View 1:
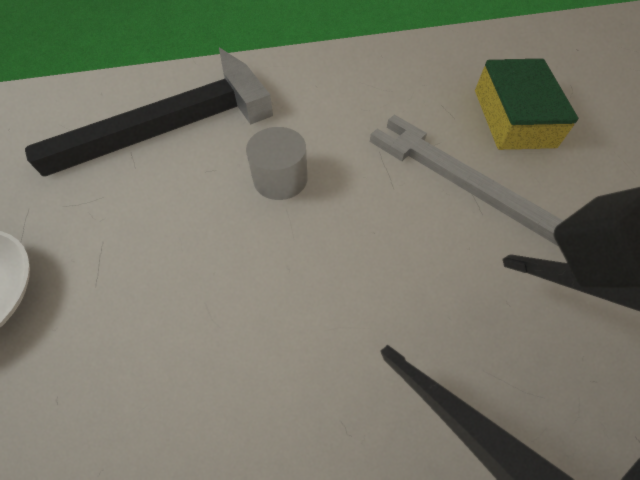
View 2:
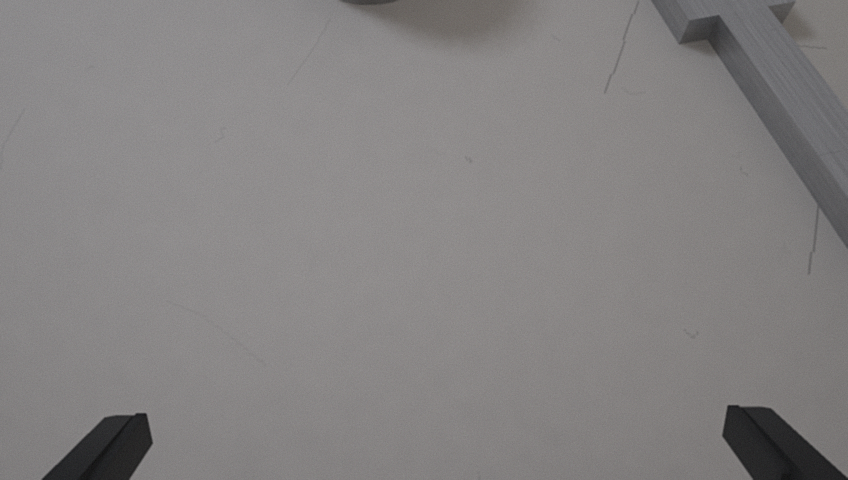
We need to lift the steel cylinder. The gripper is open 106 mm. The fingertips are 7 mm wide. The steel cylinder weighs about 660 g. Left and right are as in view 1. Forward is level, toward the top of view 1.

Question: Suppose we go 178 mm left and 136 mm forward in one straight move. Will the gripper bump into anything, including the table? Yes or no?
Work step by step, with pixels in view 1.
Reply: Path of the gripper's tip: [449, 302] to [214, 156]
Height above the table: 36 mm to 36 mm
After 179 mm, a finger hits the steel cylinder at [305, 149].
Answer: Yes
